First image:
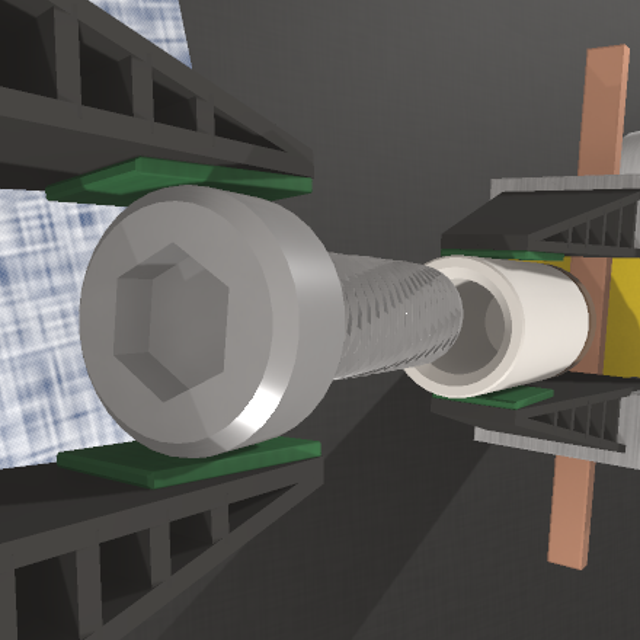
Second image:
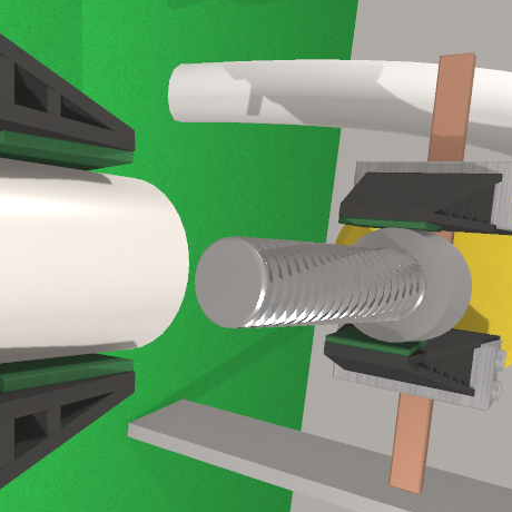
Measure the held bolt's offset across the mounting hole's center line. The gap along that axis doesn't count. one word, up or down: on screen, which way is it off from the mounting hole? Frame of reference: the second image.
down
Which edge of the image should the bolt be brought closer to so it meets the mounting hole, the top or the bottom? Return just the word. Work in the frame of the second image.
top
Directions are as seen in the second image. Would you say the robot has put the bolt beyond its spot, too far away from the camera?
No
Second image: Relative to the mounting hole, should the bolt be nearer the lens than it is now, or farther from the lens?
Farther
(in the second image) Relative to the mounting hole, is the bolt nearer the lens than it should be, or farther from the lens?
Nearer
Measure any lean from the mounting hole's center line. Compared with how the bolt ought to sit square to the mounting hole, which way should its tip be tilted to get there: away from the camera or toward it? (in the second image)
Toward it
